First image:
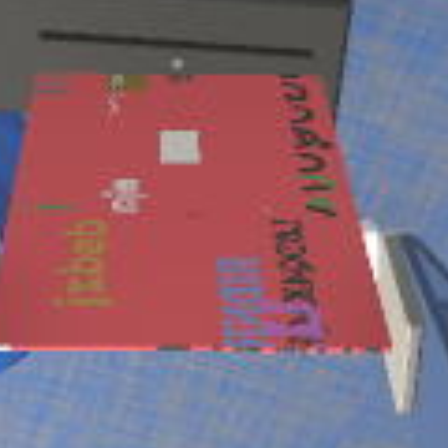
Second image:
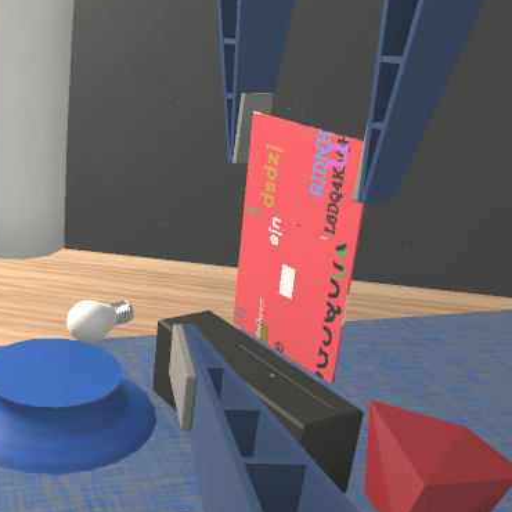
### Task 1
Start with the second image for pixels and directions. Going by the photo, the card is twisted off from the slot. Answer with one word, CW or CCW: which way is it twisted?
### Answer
CCW
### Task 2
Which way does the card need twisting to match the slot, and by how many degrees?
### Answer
Clockwise, 3°
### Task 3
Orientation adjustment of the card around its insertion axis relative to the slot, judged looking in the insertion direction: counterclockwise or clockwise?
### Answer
clockwise
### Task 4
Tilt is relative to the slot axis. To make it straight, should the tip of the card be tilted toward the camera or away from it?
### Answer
The tip should be tilted 3° toward the camera.
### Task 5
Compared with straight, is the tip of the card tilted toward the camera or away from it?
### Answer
The tip is tilted 3° away from the camera.
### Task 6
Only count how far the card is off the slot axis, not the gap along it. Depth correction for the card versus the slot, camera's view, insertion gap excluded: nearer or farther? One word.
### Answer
farther
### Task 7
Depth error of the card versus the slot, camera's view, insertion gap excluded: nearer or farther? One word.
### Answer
nearer
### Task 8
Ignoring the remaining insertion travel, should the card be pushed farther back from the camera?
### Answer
Yes.
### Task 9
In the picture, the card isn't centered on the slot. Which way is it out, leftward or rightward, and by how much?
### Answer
Leftward, 1.6 mm
